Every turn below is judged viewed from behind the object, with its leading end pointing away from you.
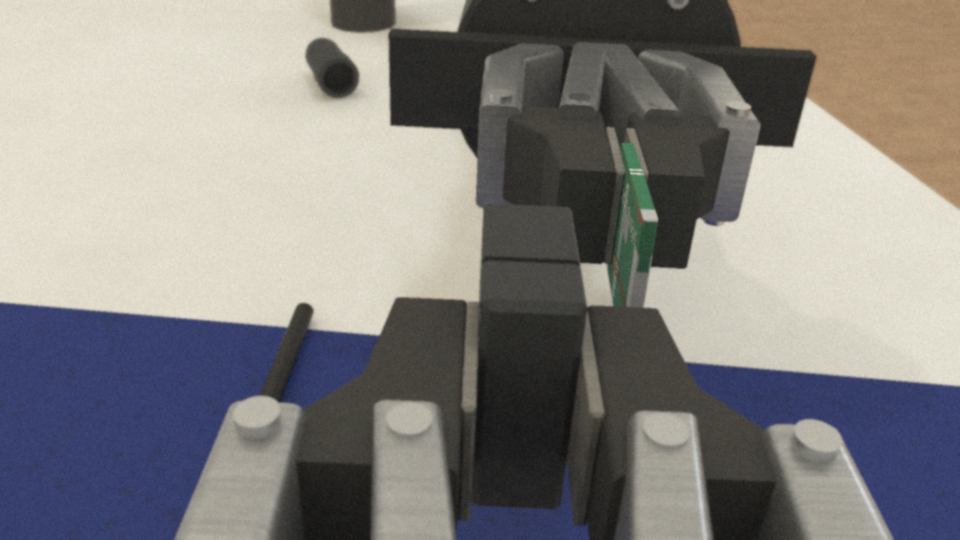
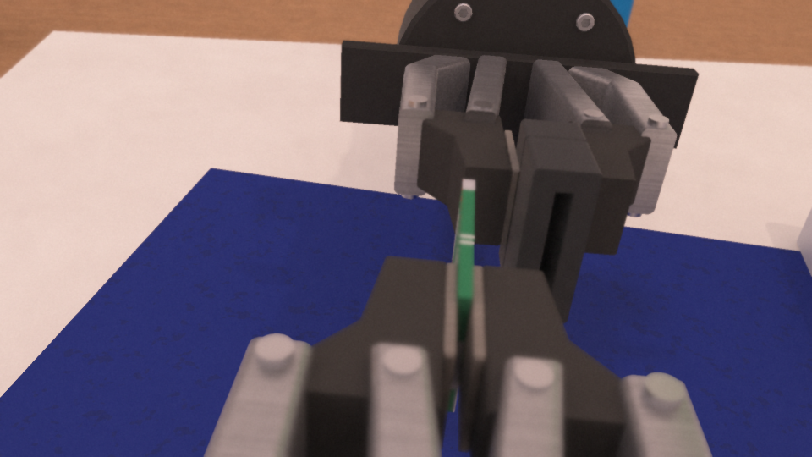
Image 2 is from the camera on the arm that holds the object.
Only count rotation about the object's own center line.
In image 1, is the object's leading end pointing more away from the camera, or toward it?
toward

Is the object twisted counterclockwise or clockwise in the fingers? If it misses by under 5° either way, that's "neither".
neither
